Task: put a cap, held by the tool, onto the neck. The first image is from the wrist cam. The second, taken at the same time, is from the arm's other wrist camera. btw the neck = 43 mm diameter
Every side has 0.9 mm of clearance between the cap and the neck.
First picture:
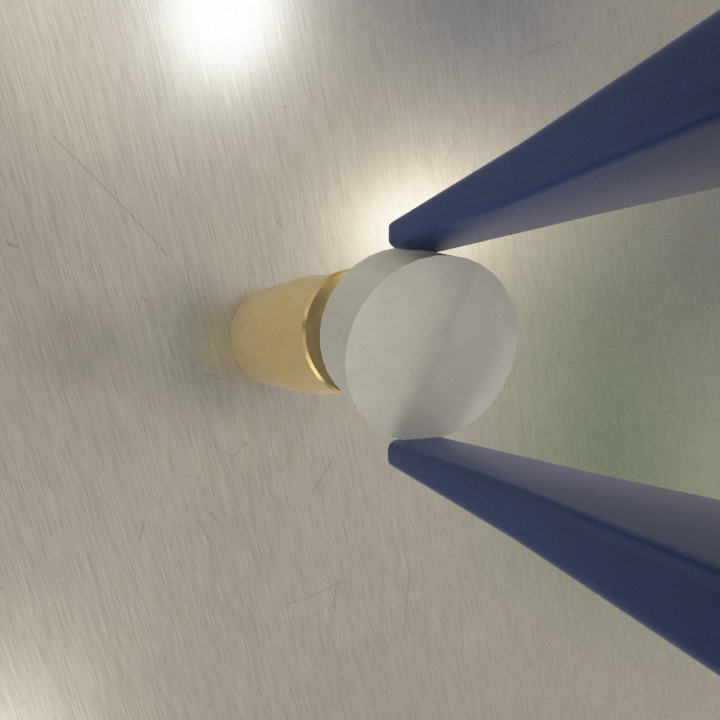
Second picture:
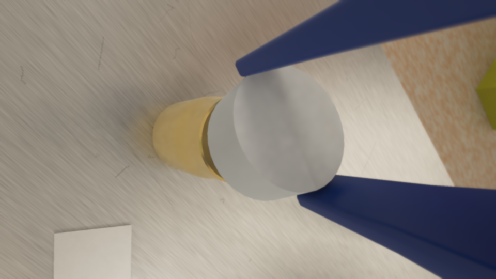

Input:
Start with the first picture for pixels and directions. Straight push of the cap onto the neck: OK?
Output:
Not yet. Tilt the cap's back end 15° up in the image and 10° away from the camera, pivoting on its leading end. Shift the cap 1 mm toward the camera. Then slide it straight on.
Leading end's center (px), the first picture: (399,331)
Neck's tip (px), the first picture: (362,333)
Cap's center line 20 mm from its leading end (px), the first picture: (431,350)
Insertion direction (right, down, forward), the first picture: [-0.50, -0.03, 0.86]
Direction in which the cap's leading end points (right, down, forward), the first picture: [-0.35, -0.30, 0.89]
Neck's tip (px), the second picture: (242,139)
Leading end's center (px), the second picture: (261,142)
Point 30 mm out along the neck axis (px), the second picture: (279,141)
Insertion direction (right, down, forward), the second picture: [-0.50, -0.03, 0.86]
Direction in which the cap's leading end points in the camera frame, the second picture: [-0.48, 0.28, 0.83]
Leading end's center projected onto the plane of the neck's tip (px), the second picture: (240,140)
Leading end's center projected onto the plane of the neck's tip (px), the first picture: (366,333)

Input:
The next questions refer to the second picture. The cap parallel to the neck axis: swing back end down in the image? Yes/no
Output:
Yes

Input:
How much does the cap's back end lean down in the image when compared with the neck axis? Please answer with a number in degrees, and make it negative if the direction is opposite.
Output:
-18

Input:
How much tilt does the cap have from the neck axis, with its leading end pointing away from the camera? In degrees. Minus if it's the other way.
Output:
1

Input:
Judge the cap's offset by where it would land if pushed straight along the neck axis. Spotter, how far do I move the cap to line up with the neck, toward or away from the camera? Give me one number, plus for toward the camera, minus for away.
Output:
-1 mm

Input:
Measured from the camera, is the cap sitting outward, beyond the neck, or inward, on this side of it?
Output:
Inward
